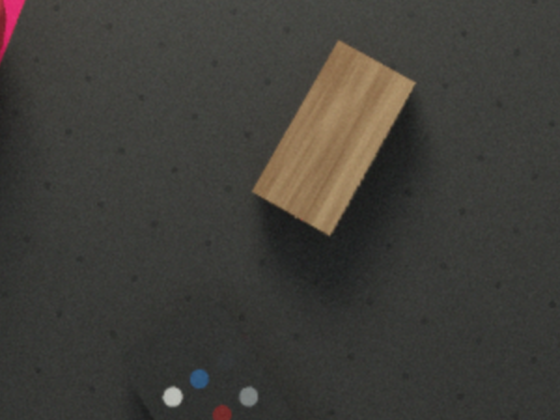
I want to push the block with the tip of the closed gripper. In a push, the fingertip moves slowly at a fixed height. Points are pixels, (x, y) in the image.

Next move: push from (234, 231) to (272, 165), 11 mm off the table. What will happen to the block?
It slides, and turns clockwise by about 20° (seen from above).
